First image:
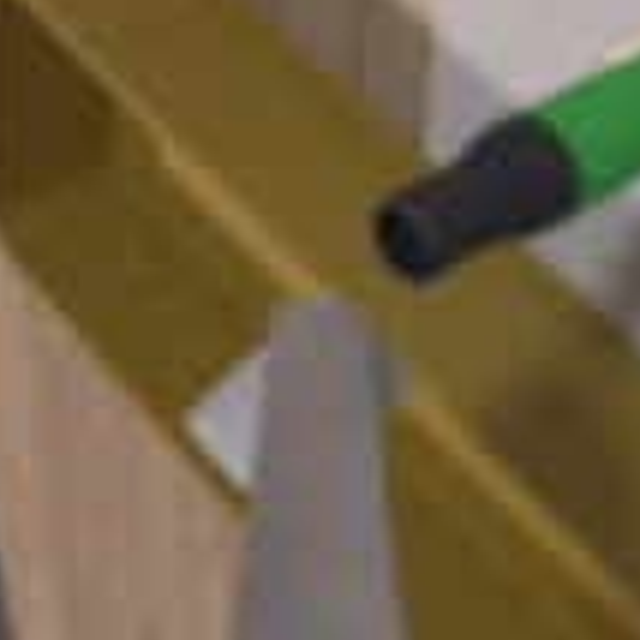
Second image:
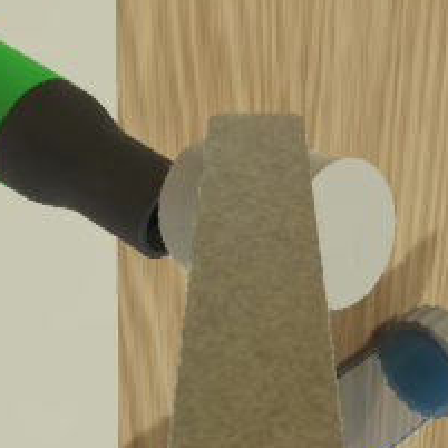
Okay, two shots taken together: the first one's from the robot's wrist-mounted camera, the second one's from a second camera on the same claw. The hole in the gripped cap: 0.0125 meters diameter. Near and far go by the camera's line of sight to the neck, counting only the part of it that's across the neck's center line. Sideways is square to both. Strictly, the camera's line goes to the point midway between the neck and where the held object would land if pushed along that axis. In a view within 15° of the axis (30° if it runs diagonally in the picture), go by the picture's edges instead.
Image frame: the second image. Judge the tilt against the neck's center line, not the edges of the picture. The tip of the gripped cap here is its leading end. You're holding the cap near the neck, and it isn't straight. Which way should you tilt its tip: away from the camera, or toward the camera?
toward
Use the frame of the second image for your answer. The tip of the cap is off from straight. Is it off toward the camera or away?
away
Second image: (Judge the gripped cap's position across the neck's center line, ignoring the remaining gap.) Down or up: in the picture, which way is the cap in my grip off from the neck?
up
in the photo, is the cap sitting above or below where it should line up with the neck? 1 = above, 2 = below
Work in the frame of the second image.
1
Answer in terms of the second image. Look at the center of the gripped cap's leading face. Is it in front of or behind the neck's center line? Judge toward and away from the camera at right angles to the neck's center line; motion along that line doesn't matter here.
In front
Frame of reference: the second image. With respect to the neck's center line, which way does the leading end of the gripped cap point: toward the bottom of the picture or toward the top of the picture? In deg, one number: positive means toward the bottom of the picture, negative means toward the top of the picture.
12
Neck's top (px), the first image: x=401, y=242
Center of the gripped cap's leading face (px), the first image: x=360, y=343
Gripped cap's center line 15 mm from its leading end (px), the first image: x=272, y=431
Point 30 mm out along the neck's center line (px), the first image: x=202, y=349
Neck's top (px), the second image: x=173, y=217
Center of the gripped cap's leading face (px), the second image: x=210, y=203
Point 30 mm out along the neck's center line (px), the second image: x=368, y=337
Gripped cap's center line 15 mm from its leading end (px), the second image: x=304, y=224
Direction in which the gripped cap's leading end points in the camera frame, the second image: [-0.69, -0.09, 0.72]
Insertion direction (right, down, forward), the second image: [-0.75, -0.39, 0.54]
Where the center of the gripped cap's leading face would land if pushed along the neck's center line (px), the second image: x=155, y=170
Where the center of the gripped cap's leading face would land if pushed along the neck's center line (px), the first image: x=413, y=312
